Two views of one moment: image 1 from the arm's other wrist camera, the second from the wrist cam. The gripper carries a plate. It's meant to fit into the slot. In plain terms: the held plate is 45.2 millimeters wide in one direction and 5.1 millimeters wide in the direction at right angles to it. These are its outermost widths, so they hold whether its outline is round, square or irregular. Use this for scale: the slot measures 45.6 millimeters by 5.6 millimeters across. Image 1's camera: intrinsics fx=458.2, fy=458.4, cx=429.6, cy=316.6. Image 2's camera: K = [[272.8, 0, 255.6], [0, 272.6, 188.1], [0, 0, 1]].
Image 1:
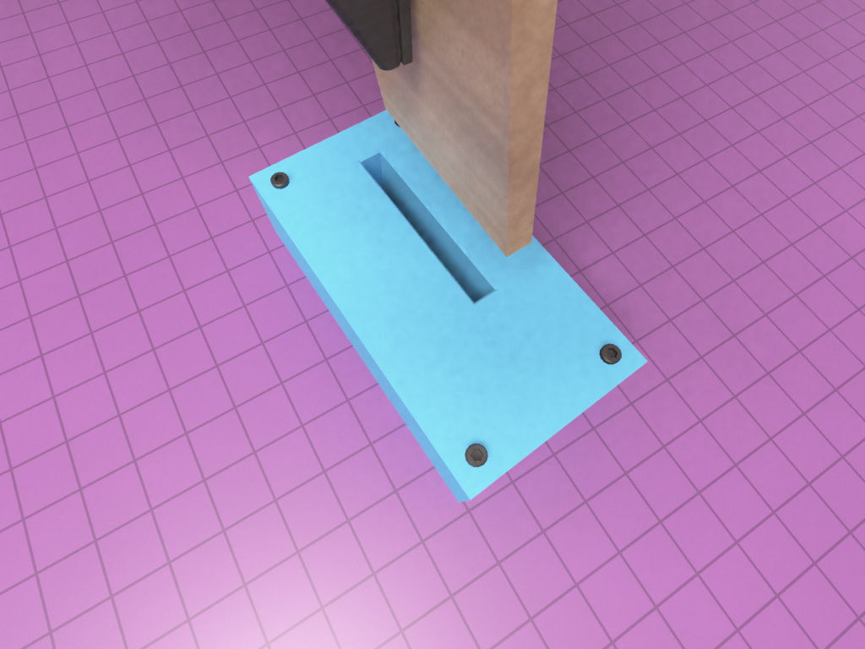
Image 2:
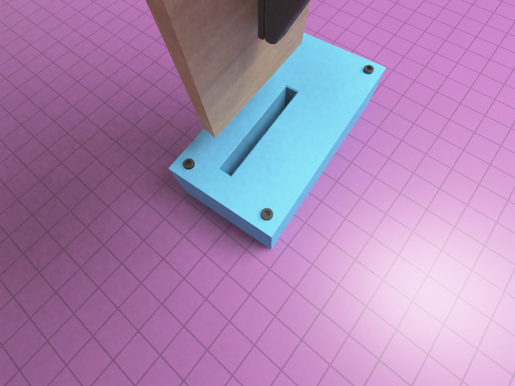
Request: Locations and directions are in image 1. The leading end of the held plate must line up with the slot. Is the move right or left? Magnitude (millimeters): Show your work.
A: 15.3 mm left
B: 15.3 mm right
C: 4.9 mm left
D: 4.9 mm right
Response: Leading end at (450, 169), slot at (423, 220)
Gap along the axis ≈ 17.6 mm
Pushed straight in, it lands at (445, 222)
Its miss has a component of 21.3 px right
Scale that way ≈ 4.37 px/mm
Offset = 21.3 / 4.37 = 4.9 mm
Answer: C

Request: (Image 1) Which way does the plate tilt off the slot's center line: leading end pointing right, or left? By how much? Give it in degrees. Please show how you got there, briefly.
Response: Leading end at (450, 169)
20 mm back along its center line: (438, 78)
If it were straight, that would be at (460, 79)
The difference has a component of 22.5 px left
At about 6.51 px/mm, that's 22.5 / 6.51 = 3.5 mm
Its back end leans asin(3.5 / 20) = 10° that way, so its leading end points right
Answer: Right, 10 degrees

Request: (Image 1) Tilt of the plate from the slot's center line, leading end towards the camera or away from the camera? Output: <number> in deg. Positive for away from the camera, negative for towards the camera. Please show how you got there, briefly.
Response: If it were straight, the plate would be seen about 41° from end-on
It's seen about 42° from end-on
Its back end leans 42 - 41 = 1° away from the camera, so its leading end points towards the camera
Answer: -1

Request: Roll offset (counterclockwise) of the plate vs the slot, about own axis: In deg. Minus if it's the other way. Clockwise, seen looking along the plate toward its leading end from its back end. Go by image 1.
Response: -5
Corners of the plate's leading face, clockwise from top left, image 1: (385, 109), (406, 98), (531, 243), (506, 257)
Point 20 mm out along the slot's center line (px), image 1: (426, 158)
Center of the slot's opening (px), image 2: (260, 127)
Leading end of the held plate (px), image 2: (254, 84)
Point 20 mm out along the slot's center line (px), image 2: (258, 90)
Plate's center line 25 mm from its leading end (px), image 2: (252, 23)
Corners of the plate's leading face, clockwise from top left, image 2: (289, 35), (301, 43), (215, 138), (203, 129)
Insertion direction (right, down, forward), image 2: [0.05, 0.39, 0.92]
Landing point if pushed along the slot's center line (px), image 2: (256, 117)

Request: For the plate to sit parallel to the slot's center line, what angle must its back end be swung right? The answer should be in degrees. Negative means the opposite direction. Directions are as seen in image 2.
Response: -2
